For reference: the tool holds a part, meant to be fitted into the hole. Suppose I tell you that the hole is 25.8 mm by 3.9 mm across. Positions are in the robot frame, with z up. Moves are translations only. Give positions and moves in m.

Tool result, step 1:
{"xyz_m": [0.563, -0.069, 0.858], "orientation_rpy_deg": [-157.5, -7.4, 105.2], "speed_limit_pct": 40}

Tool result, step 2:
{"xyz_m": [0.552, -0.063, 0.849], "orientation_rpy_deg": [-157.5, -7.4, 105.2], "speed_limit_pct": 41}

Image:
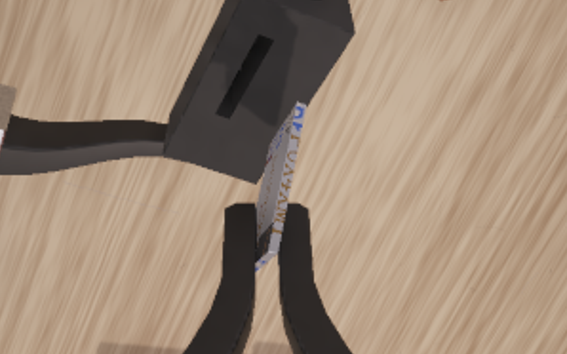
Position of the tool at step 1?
[0.563, -0.069, 0.858]
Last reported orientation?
[-157.5, -7.4, 105.2]
